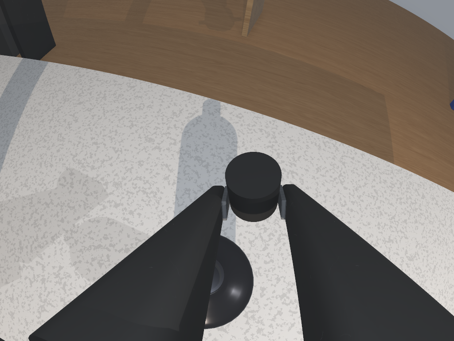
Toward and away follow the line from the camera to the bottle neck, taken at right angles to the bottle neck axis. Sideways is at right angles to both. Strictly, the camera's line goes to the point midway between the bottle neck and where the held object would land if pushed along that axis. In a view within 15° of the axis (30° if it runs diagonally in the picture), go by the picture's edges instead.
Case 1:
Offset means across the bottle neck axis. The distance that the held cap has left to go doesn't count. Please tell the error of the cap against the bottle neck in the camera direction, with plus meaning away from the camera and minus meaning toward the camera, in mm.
+38.1 mm
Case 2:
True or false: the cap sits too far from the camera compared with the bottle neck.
True
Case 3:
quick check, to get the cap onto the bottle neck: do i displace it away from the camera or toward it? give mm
toward the camera, 38.1 mm
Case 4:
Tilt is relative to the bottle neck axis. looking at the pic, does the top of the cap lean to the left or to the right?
left
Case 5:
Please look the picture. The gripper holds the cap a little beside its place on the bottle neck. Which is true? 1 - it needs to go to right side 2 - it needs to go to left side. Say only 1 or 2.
2
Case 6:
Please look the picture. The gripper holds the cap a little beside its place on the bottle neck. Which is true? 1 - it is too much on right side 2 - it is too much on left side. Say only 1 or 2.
1
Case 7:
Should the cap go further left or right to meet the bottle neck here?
left
